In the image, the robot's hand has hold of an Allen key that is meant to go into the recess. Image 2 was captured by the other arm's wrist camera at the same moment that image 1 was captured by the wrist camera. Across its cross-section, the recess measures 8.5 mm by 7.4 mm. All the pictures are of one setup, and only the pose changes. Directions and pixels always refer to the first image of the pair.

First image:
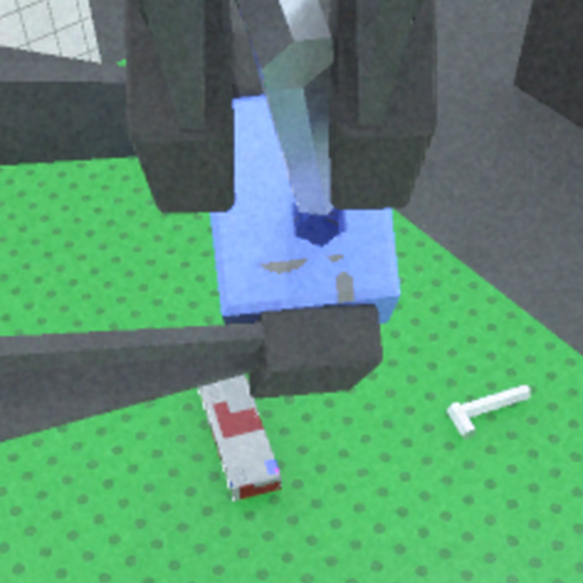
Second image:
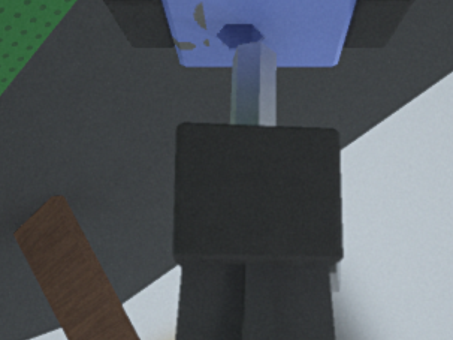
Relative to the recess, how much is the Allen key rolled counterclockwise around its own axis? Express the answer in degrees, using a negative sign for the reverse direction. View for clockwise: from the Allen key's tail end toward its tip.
14
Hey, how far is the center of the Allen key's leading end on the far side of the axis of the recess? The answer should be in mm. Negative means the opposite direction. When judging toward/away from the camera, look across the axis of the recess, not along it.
2.6

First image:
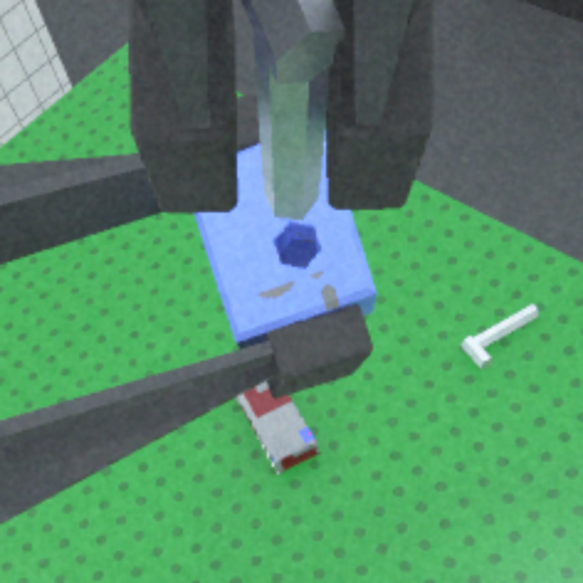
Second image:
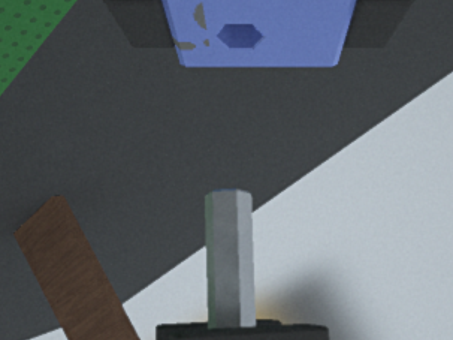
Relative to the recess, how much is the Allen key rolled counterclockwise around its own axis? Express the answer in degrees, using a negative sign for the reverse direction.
5
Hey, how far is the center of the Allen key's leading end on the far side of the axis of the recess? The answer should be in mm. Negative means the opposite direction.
-1.8

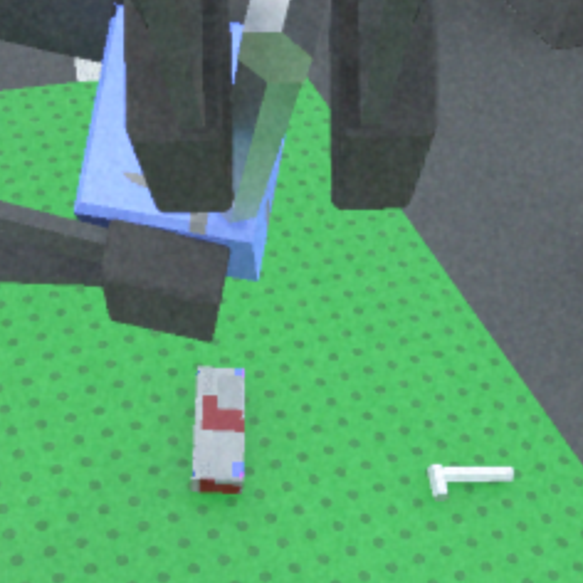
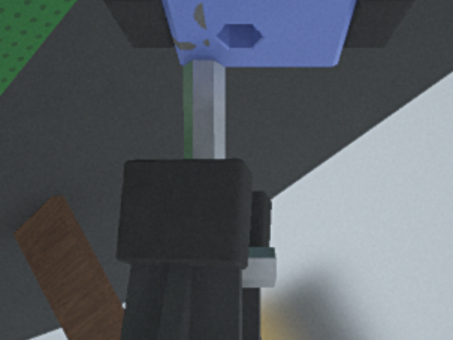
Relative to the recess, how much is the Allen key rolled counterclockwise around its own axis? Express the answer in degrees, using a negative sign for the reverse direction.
-4
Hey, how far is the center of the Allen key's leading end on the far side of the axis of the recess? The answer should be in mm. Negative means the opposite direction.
-9.5

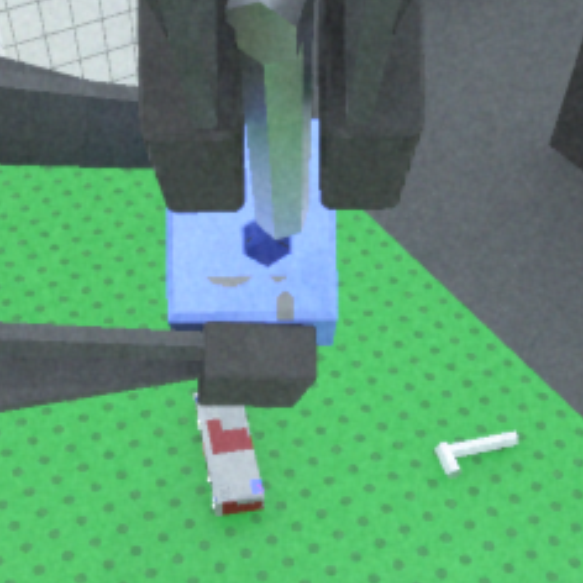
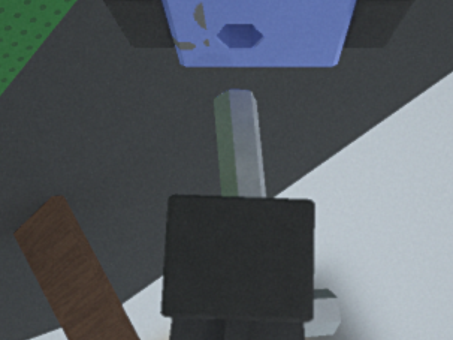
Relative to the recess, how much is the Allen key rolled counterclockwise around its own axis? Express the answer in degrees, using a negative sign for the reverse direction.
-17
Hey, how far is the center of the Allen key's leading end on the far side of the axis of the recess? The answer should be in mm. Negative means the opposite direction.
-1.0
